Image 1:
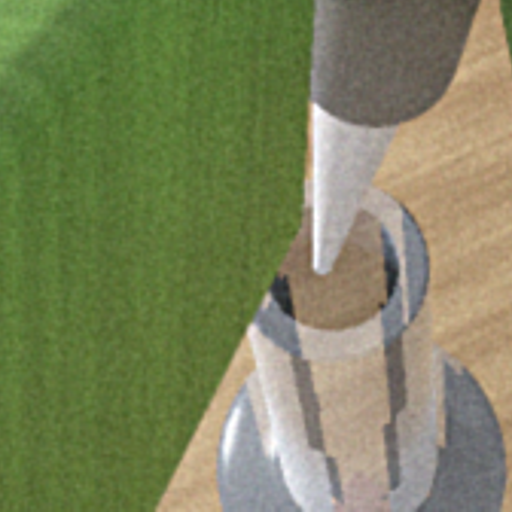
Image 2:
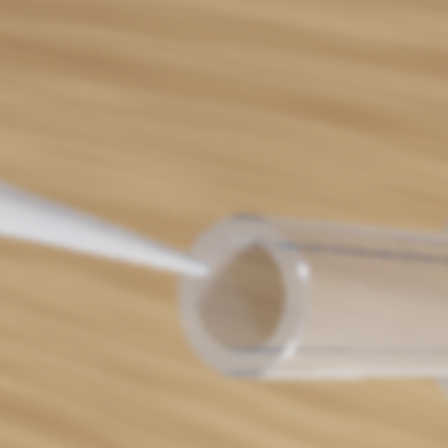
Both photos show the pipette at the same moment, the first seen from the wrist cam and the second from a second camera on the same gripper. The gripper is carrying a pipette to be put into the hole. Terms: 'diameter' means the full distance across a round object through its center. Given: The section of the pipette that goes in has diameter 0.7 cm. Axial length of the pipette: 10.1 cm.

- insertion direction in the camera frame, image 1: [0.08, 0.57, 0.81]
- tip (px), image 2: (202, 268)
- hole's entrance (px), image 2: (239, 296)
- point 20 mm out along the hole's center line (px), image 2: (107, 293)
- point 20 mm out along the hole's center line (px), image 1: (318, 171)
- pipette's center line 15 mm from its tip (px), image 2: (99, 236)
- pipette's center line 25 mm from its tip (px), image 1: (341, 182)
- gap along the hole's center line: 8.8 mm
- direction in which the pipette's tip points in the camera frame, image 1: [-0.03, 0.46, 0.89]
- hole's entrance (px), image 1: (332, 265)
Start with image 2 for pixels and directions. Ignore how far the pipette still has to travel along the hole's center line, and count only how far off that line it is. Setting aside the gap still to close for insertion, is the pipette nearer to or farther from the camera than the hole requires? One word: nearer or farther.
nearer
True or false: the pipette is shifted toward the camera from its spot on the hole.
True
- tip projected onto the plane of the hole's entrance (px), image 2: (258, 270)
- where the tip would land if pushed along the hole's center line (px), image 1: (328, 304)
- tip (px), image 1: (322, 266)
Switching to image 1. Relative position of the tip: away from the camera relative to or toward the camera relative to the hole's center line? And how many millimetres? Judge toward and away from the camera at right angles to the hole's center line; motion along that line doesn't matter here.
toward, 3.5 mm
